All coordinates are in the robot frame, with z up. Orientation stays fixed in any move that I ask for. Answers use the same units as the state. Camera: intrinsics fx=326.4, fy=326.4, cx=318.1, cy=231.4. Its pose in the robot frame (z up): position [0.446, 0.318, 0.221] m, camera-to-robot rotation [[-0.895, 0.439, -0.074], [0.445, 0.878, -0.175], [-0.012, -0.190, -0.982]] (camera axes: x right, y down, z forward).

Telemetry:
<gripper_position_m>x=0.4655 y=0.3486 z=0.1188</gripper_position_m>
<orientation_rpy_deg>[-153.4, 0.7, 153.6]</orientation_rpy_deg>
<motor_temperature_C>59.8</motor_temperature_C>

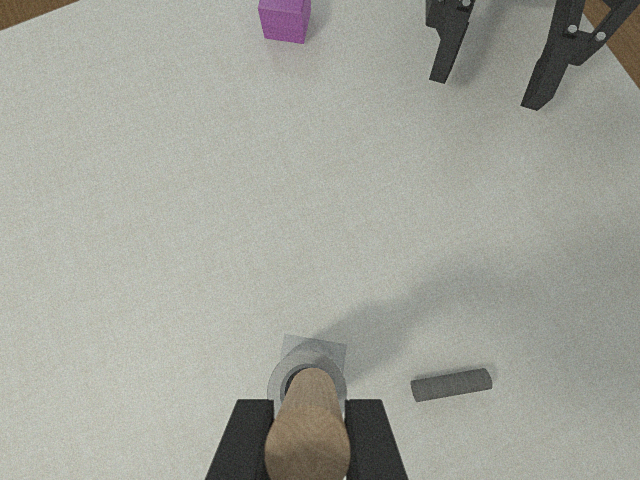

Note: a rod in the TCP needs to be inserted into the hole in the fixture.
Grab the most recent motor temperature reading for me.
59.8 C

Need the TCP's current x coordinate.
0.4655
